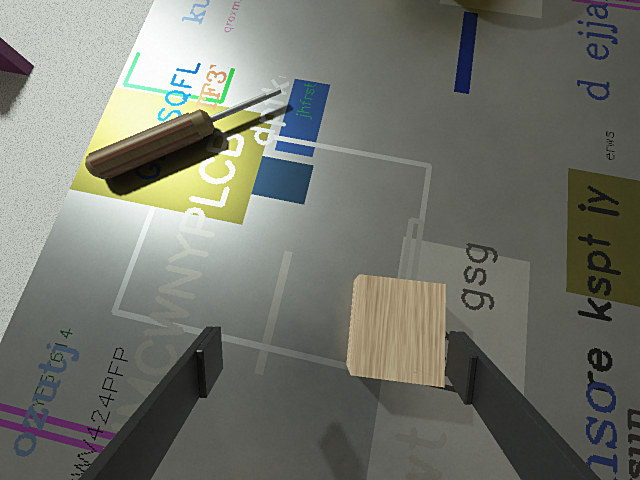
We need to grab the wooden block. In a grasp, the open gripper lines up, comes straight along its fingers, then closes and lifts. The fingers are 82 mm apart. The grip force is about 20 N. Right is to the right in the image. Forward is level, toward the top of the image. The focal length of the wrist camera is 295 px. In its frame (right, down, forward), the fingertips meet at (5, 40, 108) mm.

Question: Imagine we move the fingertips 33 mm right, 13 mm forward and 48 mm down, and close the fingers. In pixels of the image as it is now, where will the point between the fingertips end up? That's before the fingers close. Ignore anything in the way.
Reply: (392, 313)

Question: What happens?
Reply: It's held firmly, and lifts cleanly.
